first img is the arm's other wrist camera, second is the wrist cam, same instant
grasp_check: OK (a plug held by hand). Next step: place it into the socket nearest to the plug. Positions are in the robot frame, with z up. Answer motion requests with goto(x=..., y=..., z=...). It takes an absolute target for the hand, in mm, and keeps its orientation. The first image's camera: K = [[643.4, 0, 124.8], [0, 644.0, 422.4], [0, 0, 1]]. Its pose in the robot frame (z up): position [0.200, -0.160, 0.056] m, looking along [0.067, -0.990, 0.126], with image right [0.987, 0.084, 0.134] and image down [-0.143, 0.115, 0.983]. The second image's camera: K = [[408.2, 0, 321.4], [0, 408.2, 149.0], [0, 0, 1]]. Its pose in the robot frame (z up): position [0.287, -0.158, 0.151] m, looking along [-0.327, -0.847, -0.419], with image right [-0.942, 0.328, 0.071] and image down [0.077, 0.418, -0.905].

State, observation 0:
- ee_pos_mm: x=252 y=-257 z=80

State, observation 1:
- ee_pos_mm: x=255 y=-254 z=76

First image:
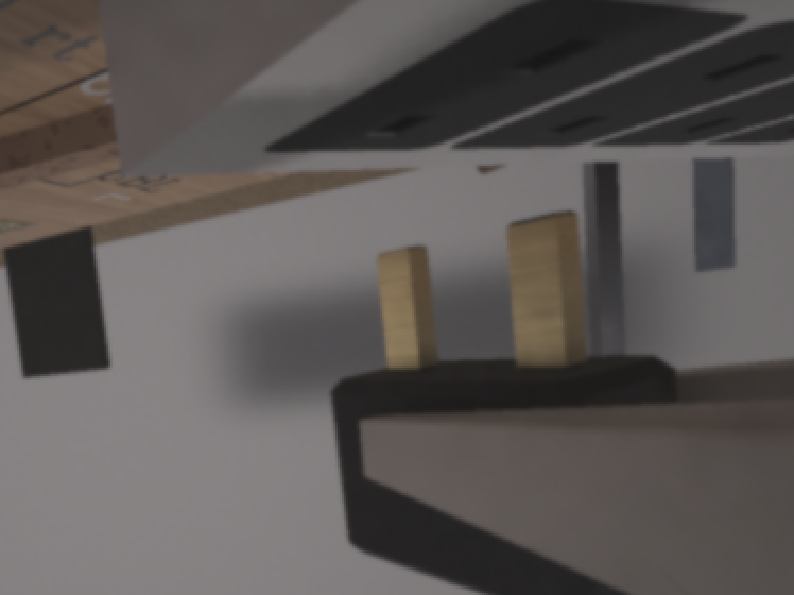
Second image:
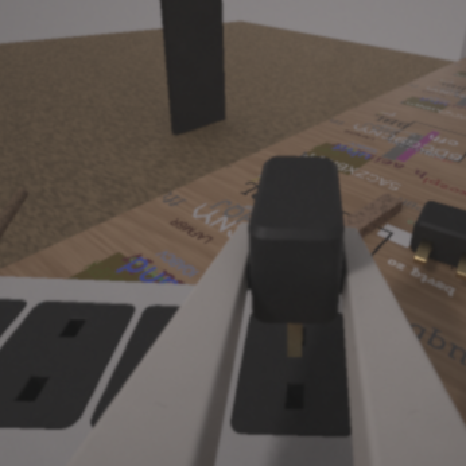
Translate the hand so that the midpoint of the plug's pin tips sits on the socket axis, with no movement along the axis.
goto(x=255, y=-251, z=76)

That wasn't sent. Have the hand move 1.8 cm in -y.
goto(x=255, y=-272, z=76)
